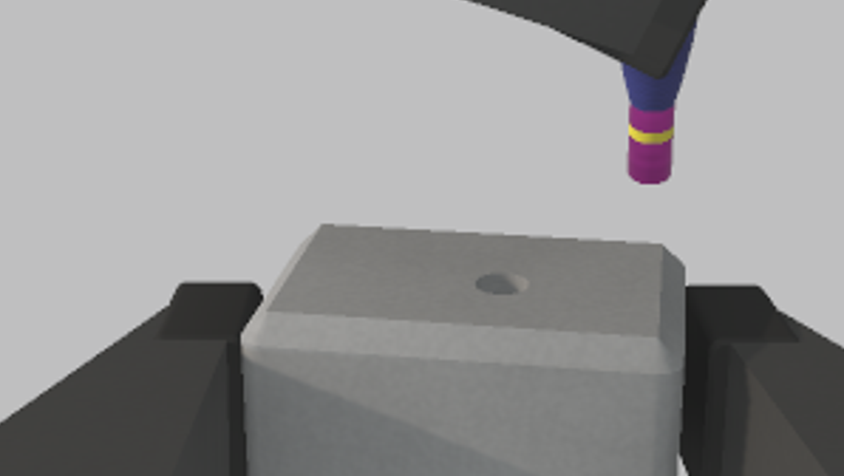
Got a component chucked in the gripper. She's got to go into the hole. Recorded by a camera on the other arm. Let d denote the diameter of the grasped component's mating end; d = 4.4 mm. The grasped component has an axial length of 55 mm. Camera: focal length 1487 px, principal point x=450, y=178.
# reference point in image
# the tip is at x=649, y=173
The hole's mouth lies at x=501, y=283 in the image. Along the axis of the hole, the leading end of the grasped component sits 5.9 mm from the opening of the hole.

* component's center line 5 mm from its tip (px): x=651, y=131
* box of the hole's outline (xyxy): [474, 273, 528, 294]
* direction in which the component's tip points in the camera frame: [0.04, 0.83, 0.55]
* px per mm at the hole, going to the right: 10.7
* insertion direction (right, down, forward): [0.00, 0.94, 0.33]
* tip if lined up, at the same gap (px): x=502, y=224
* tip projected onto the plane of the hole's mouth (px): x=646, y=227
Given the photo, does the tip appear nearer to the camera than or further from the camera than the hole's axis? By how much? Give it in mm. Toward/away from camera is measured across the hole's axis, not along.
further, 15.8 mm
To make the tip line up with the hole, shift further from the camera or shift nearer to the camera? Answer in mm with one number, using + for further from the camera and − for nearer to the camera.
-15.8
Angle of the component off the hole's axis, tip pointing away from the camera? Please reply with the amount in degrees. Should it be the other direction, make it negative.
14
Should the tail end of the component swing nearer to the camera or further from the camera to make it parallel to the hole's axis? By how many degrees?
further, 14°
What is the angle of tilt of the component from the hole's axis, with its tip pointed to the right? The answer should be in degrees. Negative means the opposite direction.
1
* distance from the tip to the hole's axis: 21.0 mm
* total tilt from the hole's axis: 14°
